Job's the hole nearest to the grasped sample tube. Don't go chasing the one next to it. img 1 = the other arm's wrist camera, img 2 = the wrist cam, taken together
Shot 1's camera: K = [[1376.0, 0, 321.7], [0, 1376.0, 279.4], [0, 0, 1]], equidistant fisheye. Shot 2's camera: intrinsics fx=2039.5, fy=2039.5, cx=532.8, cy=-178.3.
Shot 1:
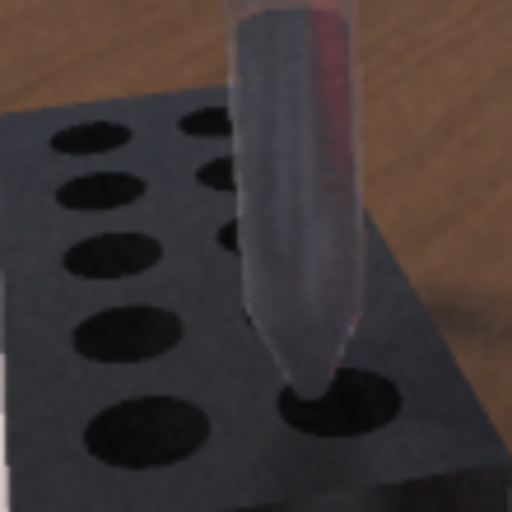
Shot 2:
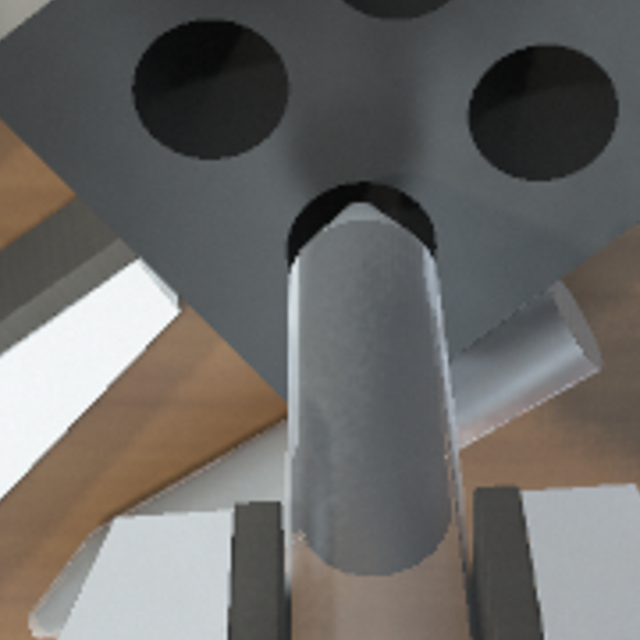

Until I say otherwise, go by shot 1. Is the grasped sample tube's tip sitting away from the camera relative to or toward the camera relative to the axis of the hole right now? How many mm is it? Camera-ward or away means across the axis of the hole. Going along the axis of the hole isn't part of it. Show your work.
Shot 1: leading end at (310, 392), hole at (339, 401)
Shot 2: leading end at (360, 217), hole at (361, 248)
Let g be the gap along the axis, d the offset away from shot 1's camera, and s the offset to the right in shot 1
s ≈ -2.4 mm
In shot 1 it looks 0.9 mm out along the axis: 0.83 g + 0.56 d + 0.01 s = 0.9
In shot 2 it looks 0.0 mm across the axis (right is positive): 0.91 d + 0.42 s = 0.0
Solving: g = 0.4 mm, d = 1.1 mm
Final answer: Away, 1.1 mm
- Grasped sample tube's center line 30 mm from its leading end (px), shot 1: (292, 46)
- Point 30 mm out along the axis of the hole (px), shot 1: (325, 53)
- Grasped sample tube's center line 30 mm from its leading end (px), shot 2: (375, 494)
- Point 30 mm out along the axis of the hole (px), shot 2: (377, 529)
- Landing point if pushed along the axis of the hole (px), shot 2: (359, 215)
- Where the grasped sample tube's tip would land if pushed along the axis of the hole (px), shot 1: (310, 395)
